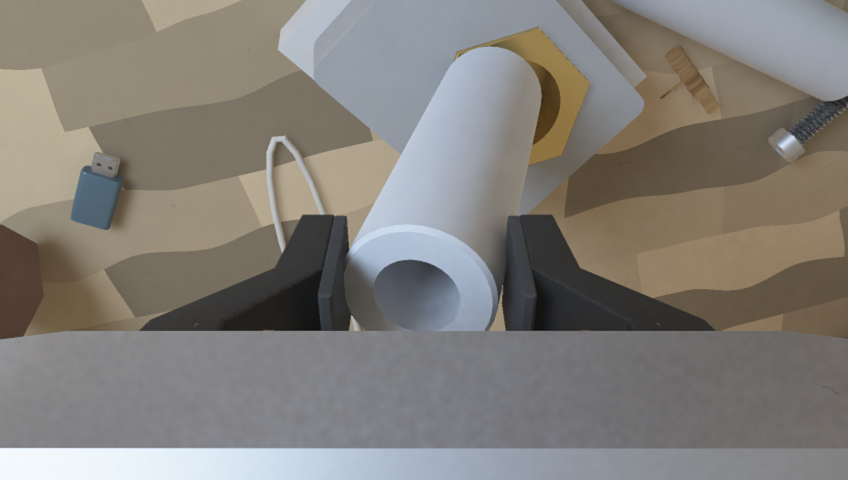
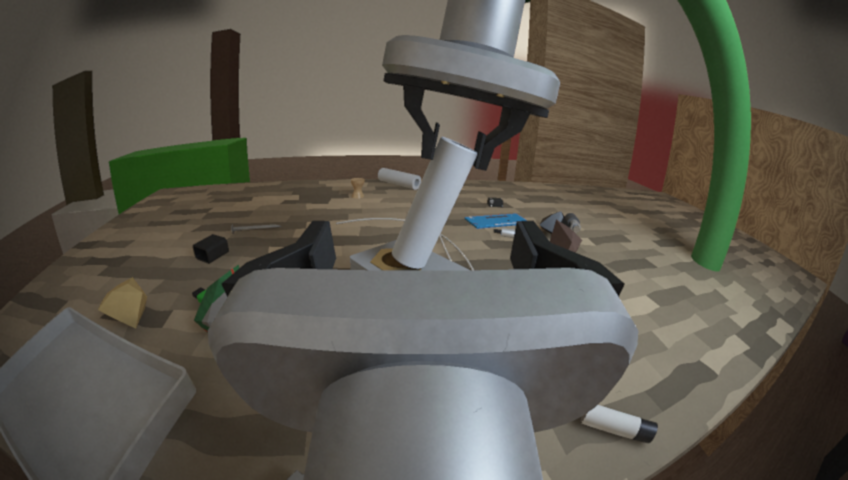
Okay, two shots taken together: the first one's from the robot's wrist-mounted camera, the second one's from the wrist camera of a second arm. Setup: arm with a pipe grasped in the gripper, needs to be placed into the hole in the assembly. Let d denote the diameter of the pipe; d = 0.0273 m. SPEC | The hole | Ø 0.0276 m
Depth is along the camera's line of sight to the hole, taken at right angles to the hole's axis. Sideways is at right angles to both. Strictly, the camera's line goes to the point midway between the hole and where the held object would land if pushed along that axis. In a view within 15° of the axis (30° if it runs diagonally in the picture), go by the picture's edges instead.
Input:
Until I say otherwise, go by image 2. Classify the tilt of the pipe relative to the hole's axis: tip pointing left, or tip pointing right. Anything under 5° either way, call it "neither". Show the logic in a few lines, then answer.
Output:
Tip at (408, 257)
50 mm back along its center line: (435, 198)
If it were straight, that would be at (411, 193)
The difference has a component of 23.7 px right
At about 1.43 px/mm, that's 23.7 / 1.43 = 16.6 mm
Its back end leans asin(16.6 / 50) = 19° that way, so its tip points left
=> left
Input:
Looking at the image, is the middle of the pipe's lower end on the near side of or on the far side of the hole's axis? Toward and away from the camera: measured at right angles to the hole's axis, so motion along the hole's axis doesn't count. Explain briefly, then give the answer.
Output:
Image 2: tip at (408, 257), hole at (399, 259)
Image 1: tip at (490, 96), hole at (512, 107)
Let g be the gap along the axis, d the offset away from image 2's camera, and s the offset to the right in image 2
s ≈ 7.3 mm
In image 2 it looks 1.3 mm out along the axis: 0.88 g + 0.47 d - 0.01 s = 1.3
In image 1 it looks -5.7 mm out along the axis: 0.44 g + 0.78 d - 0.45 s = -5.7
Solving: g = 4.6 mm, d = -5.7 mm
=> near side
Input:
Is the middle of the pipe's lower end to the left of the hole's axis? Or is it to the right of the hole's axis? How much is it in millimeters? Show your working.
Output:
Tip at (408, 257), hole at (399, 259)
Gap along the axis ≈ 4.6 mm
Pushed straight in, it lands at (408, 262)
Its miss has a component of 9.4 px right
Scale that way ≈ 1.3 px/mm
Offset = 9.4 / 1.3 = 7.2 mm
=> 7.2 mm right
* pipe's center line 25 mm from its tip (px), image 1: (476, 133)
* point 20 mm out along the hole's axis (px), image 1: (530, 136)
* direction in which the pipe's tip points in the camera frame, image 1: [0.21, -0.53, 0.82]
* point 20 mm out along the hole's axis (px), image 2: (399, 235)
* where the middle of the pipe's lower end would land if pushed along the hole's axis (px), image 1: (487, 90)
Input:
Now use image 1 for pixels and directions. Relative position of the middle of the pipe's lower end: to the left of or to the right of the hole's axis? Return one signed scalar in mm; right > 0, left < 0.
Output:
-3.6
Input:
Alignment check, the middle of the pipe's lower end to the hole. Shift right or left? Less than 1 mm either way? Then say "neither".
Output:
right
